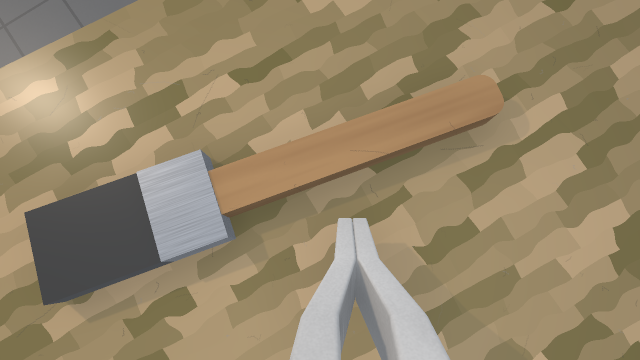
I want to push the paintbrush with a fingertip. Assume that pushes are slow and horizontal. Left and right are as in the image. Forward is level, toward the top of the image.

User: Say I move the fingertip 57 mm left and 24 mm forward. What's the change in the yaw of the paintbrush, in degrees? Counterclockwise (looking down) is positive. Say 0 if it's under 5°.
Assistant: 0
